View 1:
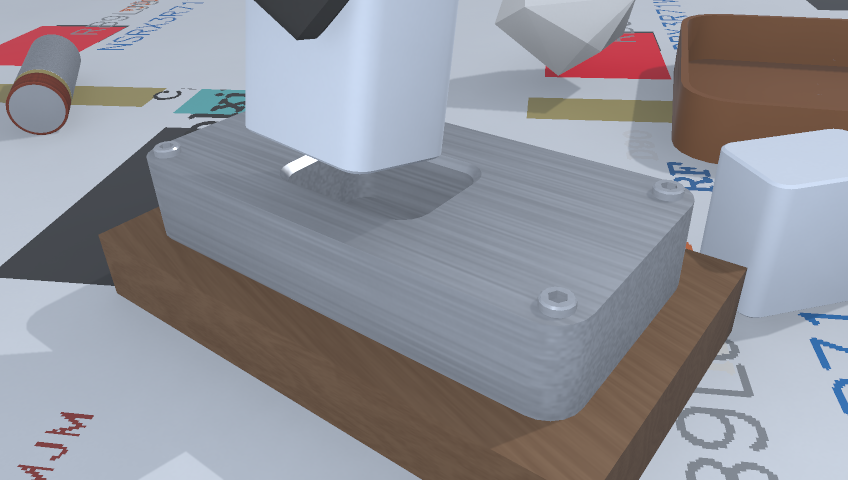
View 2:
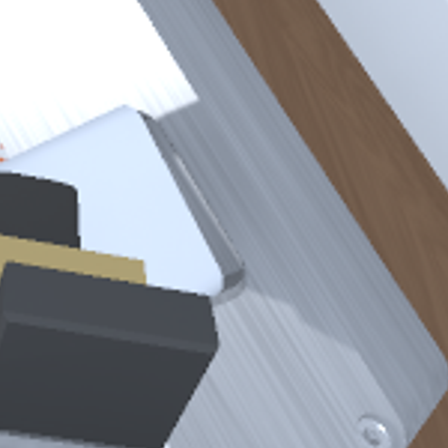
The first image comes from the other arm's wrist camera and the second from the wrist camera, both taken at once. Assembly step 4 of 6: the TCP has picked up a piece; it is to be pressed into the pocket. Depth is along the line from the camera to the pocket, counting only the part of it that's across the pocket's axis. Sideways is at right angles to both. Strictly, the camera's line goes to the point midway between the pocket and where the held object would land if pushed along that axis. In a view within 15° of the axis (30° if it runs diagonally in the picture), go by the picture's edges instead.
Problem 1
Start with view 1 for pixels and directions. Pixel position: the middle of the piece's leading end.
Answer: (341, 142)
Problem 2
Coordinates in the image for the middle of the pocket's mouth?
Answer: (379, 172)
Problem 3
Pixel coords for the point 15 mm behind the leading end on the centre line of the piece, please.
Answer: (346, 62)
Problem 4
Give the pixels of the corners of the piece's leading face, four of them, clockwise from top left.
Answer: (242, 127), (331, 115), (444, 156), (355, 176)
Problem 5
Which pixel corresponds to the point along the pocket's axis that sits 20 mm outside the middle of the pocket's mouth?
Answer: (373, 81)
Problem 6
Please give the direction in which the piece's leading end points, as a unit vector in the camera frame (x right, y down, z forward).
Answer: [-0.10, 0.91, 0.40]
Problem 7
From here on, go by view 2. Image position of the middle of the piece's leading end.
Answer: (145, 205)
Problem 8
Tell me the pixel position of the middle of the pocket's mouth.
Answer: (152, 218)
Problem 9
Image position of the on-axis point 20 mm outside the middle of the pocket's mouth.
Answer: (83, 261)
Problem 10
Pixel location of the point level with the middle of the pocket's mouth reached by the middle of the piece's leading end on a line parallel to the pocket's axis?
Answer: (187, 180)
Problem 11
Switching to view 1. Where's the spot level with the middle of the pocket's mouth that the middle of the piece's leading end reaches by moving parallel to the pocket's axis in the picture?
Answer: (347, 199)
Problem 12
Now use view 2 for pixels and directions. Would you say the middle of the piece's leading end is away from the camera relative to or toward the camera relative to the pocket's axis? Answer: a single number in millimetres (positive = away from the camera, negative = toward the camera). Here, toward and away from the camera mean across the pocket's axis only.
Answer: -13
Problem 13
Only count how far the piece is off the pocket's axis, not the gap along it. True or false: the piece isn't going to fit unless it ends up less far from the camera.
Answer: False
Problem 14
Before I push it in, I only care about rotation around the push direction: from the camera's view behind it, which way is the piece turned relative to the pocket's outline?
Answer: Clockwise
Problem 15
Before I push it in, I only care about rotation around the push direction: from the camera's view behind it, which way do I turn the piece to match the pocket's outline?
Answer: Counterclockwise
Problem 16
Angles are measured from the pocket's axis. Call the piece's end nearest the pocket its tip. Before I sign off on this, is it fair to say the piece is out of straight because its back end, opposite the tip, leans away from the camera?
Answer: Yes
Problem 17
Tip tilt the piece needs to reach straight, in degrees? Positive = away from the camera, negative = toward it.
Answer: +11°
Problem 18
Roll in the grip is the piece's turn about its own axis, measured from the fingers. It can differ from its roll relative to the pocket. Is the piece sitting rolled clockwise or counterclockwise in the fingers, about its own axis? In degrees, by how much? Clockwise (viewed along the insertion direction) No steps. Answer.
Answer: 32° clockwise
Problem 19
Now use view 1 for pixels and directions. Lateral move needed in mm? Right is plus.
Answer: 7 mm
